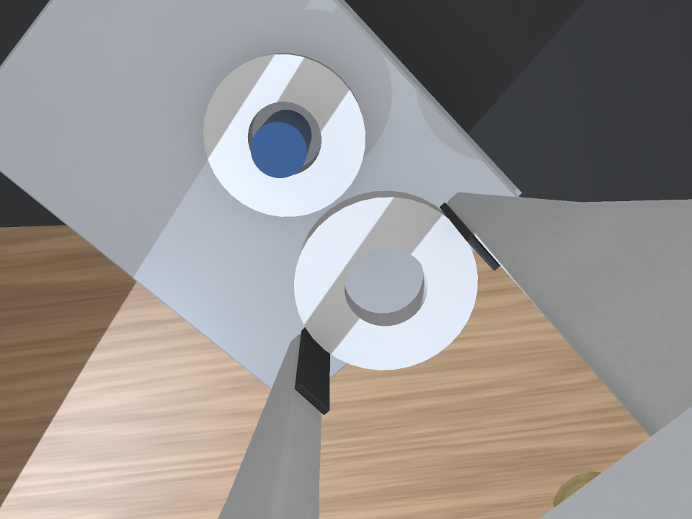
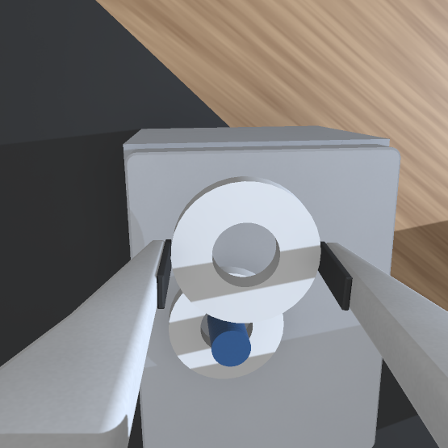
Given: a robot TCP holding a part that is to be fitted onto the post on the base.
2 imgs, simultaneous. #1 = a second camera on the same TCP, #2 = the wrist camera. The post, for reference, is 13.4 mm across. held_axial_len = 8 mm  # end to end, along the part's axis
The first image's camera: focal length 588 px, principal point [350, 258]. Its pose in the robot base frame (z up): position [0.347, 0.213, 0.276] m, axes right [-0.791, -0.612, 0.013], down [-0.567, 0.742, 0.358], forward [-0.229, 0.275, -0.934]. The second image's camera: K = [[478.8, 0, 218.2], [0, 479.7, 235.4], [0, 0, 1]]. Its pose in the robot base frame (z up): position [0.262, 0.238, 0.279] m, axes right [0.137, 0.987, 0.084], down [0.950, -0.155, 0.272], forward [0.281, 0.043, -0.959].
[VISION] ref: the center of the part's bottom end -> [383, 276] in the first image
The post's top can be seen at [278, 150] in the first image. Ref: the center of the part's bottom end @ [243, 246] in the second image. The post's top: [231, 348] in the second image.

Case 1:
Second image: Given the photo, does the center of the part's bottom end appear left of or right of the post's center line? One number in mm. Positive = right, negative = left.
13.1

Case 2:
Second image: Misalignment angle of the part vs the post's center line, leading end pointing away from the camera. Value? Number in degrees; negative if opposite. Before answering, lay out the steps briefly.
If it were straight, the part would be seen about 19° from end-on
It's seen about 19° from end-on
Its tail end leans 19 - 19 = 0°
Answer: 0

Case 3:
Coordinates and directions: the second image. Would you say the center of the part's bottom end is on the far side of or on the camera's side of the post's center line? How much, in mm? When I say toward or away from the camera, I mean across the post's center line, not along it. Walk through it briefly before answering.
The second image: leading end at [243, 246], post at [231, 348]
The first image: leading end at [383, 276], post at [278, 150]
Let g be the gap along the axis, d the offset away from the second image's camera, and s the offset to the right in the second image
s ≈ 13.1 mm
In the second image it looks -27.9 mm out along the axis: 0.5 g + 0.87 d - 0.07 s = -27.9
In the first image it looks 36.1 mm across the axis (right is positive): -1.0 d + 0.01 s = 36.1
Solving: g = 8.6 mm, d = -36.0 mm
Answer: 36.0 mm to the camera's side

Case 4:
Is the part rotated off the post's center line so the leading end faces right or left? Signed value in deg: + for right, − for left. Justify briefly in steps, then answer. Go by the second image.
Leading end at [243, 246]
10 mm back along its center line: [246, 258]
If it were straight, that would be at [248, 257]
The difference has a component of 2.2 px left
At about 3.61 px/mm, that's 2.2 / 3.61 = 0.6 mm
Its tail end leans asin(0.6 / 10) = 3° that way, so its leading end points right
Answer: 3

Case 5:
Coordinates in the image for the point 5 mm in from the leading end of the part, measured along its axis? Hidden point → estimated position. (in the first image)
[385, 283]

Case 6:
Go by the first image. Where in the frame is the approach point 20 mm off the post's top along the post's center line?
[268, 168]

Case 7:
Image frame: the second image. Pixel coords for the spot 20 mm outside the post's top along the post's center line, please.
[238, 382]

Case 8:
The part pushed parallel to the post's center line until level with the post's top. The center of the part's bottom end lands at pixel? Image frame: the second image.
[240, 239]

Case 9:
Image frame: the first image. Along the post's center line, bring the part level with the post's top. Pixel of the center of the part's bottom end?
[381, 264]
